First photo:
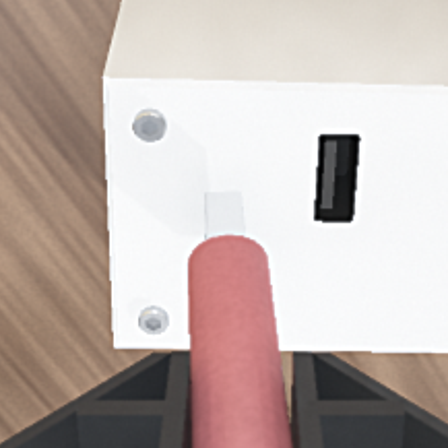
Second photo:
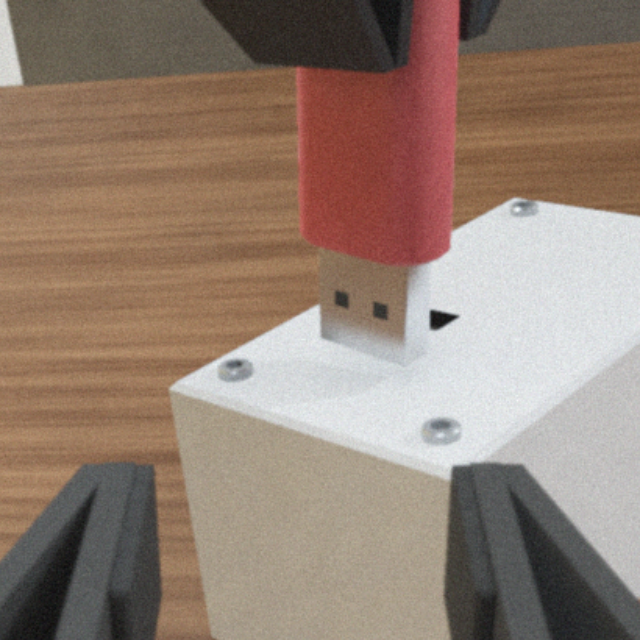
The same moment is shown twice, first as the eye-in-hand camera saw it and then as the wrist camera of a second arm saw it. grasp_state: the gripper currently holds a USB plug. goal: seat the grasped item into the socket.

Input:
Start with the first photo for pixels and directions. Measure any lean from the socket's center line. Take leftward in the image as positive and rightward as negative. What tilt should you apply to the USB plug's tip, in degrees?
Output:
-3.3°
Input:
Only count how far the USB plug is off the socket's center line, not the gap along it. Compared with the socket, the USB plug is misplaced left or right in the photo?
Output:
Left
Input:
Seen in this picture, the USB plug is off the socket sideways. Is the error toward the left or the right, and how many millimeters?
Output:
Toward the left, 14 mm
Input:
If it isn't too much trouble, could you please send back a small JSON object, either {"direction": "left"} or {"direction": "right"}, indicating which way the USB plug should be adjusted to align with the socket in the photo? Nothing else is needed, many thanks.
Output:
{"direction": "right"}
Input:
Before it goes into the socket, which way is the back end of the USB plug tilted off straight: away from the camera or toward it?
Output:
The back end is tilted 4.1° away from the camera.
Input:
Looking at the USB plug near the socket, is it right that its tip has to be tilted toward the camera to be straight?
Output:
No
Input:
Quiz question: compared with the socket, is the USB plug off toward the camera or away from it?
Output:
Away from it
